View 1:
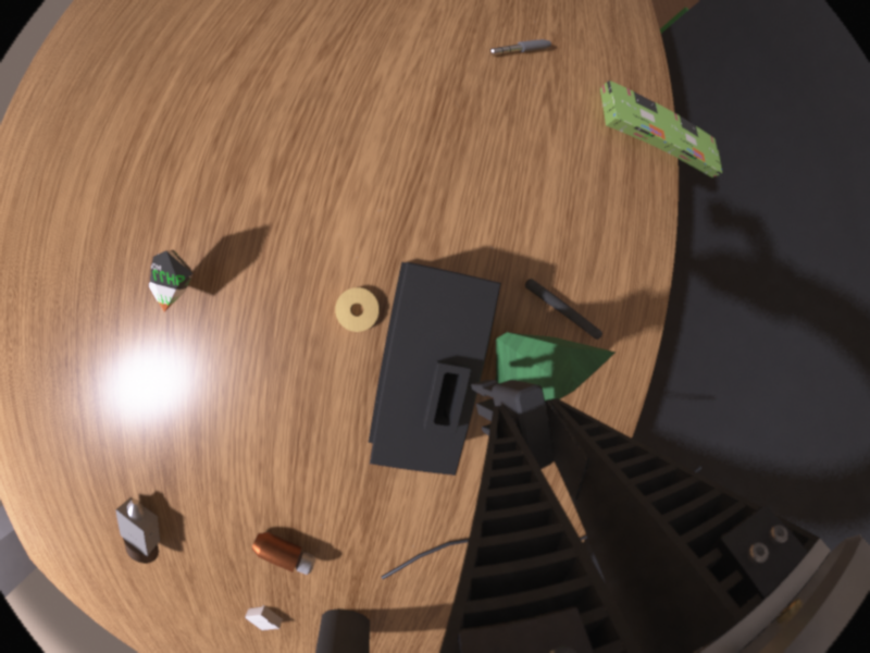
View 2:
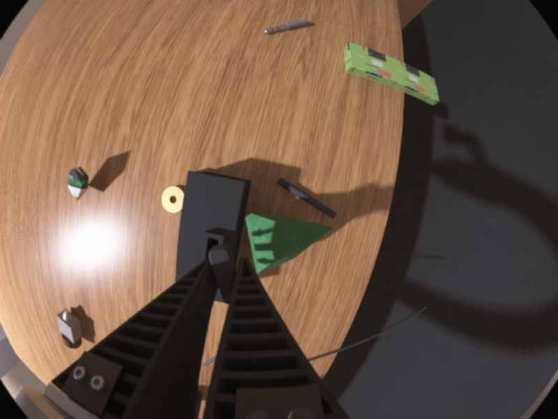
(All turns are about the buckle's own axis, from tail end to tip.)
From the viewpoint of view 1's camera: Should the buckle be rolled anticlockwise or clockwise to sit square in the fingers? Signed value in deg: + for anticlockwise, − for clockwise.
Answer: -10.6
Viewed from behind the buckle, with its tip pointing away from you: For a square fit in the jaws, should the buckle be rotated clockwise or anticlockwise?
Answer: Clockwise
